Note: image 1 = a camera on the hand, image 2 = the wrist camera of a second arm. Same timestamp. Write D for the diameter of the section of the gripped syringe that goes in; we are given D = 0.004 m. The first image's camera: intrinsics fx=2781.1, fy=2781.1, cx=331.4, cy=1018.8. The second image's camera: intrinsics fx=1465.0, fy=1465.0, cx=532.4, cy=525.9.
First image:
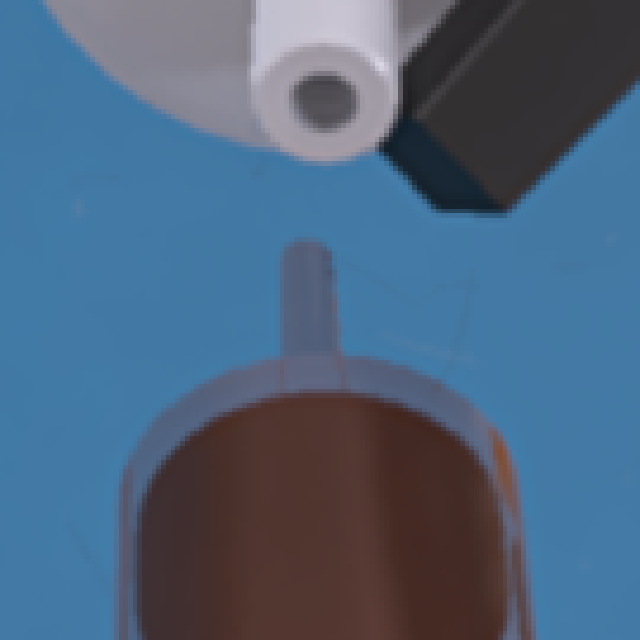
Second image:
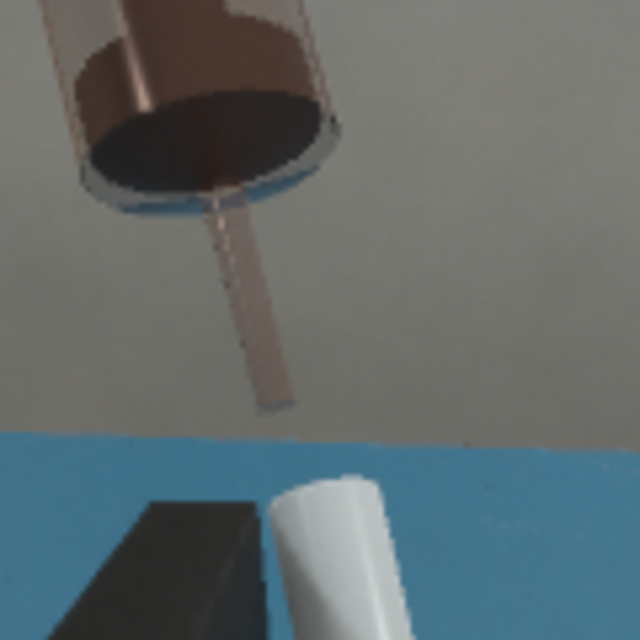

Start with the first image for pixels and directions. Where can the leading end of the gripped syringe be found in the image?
(306, 259)

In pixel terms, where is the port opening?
(323, 103)

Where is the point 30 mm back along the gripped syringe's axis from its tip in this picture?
(322, 595)

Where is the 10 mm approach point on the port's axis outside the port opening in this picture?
(321, 200)

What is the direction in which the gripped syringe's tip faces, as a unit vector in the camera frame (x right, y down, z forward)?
[-0.04, -0.79, 0.62]

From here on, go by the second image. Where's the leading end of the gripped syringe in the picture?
(277, 406)

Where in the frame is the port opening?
(322, 495)

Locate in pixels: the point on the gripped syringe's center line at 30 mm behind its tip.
(195, 91)

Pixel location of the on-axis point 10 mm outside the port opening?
(297, 381)

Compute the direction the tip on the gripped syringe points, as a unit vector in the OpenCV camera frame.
[0.27, 0.95, -0.16]

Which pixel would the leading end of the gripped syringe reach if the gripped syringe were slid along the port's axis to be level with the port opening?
(300, 512)

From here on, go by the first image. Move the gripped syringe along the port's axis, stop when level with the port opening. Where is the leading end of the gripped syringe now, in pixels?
(309, 167)

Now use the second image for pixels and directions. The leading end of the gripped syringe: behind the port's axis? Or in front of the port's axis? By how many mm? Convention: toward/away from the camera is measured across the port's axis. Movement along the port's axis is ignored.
behind, 4.3 mm

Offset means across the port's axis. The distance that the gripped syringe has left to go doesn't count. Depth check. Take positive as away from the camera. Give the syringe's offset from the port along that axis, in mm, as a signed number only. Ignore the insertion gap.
+4.3

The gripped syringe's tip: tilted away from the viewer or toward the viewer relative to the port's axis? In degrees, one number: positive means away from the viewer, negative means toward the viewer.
2

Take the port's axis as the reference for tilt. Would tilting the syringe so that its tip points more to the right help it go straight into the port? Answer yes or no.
no
